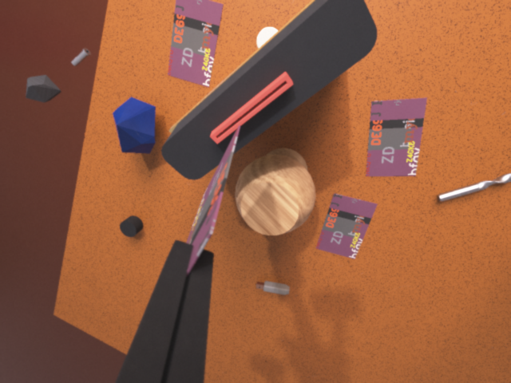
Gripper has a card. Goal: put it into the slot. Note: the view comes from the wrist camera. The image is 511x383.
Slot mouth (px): (249, 112)
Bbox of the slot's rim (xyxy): [216, 81, 286, 138]
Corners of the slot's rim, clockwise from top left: (216, 136), (284, 81), (286, 84), (218, 138)
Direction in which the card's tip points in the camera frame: [0.04, -0.56, 0.83]
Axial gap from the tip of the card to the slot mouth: 20 mm
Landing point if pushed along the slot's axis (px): (224, 148)
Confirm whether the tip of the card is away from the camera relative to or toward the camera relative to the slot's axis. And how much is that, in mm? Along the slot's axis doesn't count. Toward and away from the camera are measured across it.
Away, 28 mm
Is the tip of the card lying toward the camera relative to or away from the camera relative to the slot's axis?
Away
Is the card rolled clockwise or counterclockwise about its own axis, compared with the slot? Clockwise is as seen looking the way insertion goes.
Counterclockwise
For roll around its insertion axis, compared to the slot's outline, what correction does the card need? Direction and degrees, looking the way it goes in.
Clockwise 24°
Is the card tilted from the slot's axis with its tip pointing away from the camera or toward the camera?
Away
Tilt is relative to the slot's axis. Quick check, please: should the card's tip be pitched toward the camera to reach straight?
Yes
